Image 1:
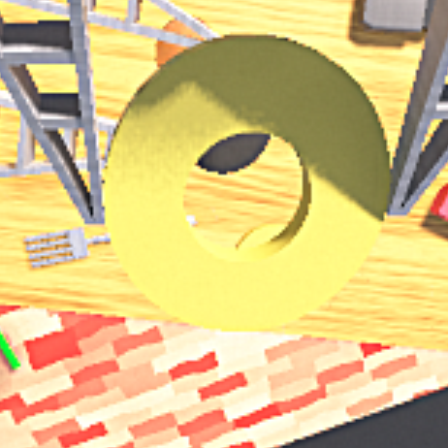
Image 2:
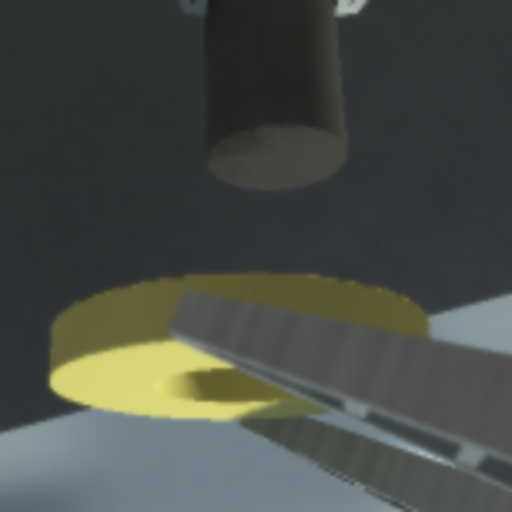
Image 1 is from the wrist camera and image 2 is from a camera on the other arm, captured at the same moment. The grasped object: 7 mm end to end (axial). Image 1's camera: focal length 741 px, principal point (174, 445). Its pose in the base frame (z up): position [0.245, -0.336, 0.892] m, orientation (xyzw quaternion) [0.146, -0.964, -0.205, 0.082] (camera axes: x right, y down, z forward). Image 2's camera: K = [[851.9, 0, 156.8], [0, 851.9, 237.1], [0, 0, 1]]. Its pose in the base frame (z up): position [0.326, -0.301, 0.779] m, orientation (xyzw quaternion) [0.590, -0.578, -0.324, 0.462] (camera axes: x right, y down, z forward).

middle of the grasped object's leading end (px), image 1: (241, 189)
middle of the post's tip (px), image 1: (224, 123)
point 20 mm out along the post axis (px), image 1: (235, 143)
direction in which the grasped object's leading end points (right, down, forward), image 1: [-0.06, -0.55, 0.83]
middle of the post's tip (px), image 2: (276, 159)
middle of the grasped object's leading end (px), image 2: (236, 333)
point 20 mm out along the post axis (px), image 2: (283, 288)
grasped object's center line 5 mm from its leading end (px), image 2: (237, 369)
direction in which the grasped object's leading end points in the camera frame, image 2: [0.00, -0.93, 0.37]
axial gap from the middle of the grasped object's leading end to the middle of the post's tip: 26 mm
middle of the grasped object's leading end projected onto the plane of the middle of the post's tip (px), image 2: (231, 166)
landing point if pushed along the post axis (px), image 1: (227, 157)

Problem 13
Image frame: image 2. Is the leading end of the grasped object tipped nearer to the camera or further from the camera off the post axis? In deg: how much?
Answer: nearer, 1°

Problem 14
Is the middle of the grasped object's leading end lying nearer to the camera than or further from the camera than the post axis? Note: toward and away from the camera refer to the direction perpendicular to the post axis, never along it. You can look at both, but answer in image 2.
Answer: further

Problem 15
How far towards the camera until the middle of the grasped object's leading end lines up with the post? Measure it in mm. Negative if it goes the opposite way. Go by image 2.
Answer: 1
